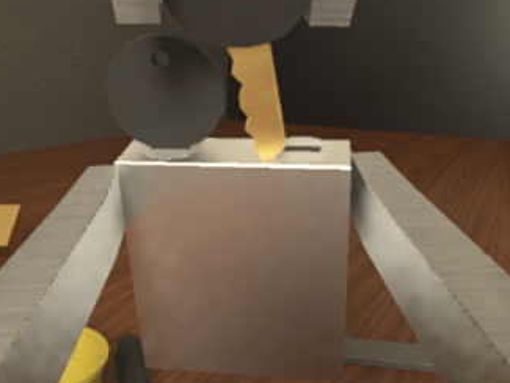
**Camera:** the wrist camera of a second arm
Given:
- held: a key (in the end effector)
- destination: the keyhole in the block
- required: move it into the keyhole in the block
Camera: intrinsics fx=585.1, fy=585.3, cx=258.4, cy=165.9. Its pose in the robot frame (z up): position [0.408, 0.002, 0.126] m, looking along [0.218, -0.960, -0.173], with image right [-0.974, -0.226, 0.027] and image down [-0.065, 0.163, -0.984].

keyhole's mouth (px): (300, 148)
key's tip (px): (268, 154)
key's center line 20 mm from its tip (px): (253, 82)
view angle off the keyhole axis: 67 deg
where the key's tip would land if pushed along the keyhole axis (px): (268, 157)
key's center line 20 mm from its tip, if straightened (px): (265, 69)
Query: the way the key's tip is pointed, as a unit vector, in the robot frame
[-0.05, -0.55, -0.83]
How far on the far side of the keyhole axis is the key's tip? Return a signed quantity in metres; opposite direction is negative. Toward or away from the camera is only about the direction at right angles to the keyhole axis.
-0.0046
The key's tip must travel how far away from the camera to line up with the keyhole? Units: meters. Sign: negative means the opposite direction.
0.0046
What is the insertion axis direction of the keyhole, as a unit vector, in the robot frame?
[0.00, -0.27, -0.96]
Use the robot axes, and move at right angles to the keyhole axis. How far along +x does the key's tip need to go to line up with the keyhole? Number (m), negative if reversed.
-0.0065
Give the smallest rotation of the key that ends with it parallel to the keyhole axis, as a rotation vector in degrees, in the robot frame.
[18, -3, 1]
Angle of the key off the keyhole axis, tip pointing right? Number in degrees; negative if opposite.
6
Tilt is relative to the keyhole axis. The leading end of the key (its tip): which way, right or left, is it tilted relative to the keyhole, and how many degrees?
Right, 6°
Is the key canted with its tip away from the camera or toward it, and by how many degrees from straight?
Tip away from the camera, 17°
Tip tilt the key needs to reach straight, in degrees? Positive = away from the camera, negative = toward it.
-17°
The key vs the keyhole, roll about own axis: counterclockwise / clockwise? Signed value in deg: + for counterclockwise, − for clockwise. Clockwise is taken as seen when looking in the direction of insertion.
-1
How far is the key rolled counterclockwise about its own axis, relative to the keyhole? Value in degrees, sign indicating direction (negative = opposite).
-1
